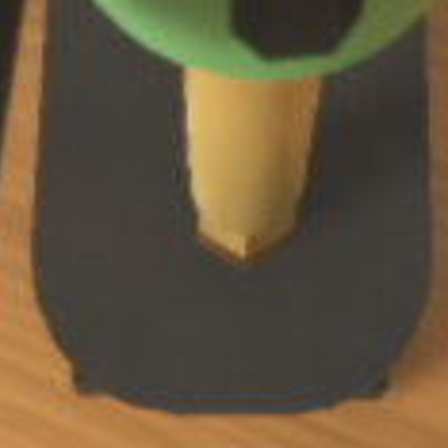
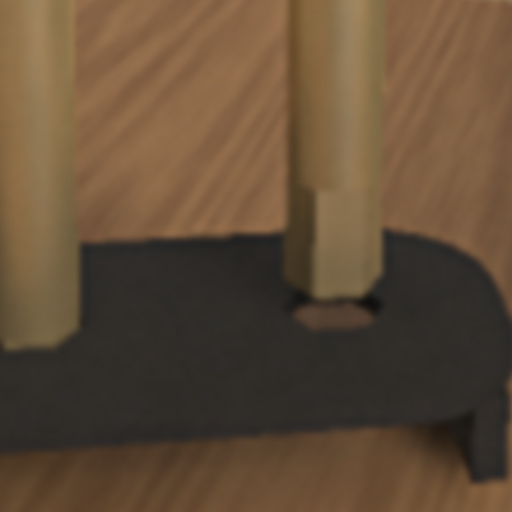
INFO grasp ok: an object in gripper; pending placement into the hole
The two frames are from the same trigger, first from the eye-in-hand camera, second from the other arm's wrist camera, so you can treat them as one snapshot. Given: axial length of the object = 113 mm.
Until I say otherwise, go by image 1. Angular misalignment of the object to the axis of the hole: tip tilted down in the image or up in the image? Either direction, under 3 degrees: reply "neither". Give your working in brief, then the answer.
Tip at (245, 204)
50 mm back along its center line: (255, 24)
If it were straight, that would be at (254, 27)
The difference has a component of 2.7 px up in the image
At about 18.02 px/mm, that's 2.7 / 18.02 = 0.1 mm
Its tail end leans asin(0.1 / 50) = 0° that way
Answer: neither
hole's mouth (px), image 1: (245, 211)
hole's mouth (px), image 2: (333, 305)
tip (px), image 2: (332, 281)
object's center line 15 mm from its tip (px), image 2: (335, 114)
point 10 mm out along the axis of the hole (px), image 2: (335, 195)
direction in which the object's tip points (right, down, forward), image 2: [-0.02, 0.96, 0.29]
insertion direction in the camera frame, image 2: [-0.02, 0.96, 0.29]
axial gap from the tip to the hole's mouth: 2.2 mm
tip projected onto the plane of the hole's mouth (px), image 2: (332, 306)
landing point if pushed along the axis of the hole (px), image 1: (245, 210)
